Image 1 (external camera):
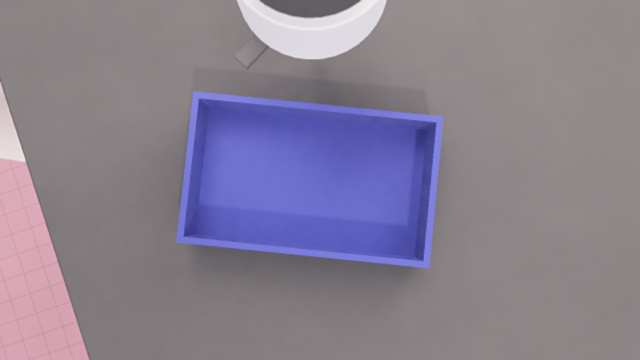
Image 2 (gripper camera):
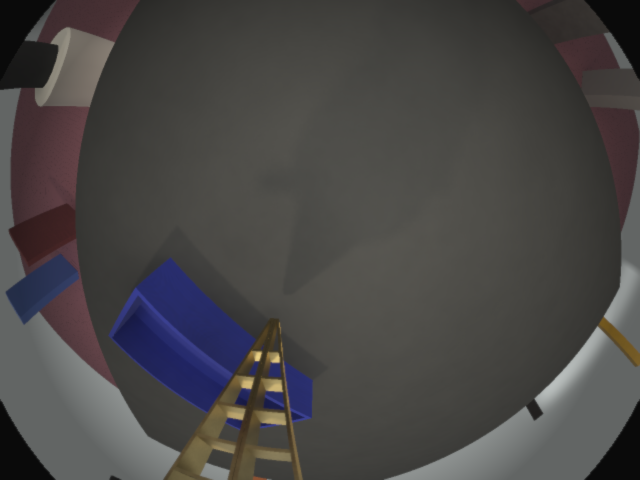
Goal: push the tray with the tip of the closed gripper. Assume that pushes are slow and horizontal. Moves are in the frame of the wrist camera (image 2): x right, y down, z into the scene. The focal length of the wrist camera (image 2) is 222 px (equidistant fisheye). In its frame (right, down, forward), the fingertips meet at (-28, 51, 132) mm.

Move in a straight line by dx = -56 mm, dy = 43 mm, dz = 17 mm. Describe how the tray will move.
It slides along with almost no turn.

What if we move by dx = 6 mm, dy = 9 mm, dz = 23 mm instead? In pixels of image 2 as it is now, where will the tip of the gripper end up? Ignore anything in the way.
(289, 321)

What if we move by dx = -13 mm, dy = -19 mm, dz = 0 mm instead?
(254, 291)
